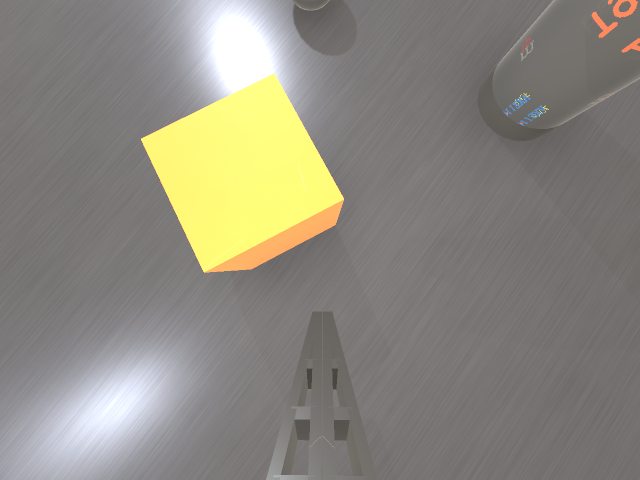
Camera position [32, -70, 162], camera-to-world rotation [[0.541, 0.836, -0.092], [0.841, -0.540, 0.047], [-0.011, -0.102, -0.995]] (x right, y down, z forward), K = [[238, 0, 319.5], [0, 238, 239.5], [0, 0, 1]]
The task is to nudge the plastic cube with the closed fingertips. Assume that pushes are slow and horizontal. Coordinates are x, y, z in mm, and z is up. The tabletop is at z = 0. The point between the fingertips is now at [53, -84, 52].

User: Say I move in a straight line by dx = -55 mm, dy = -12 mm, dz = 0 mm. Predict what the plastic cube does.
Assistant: It slides, and turns clockwise by about 15° (seen from above).
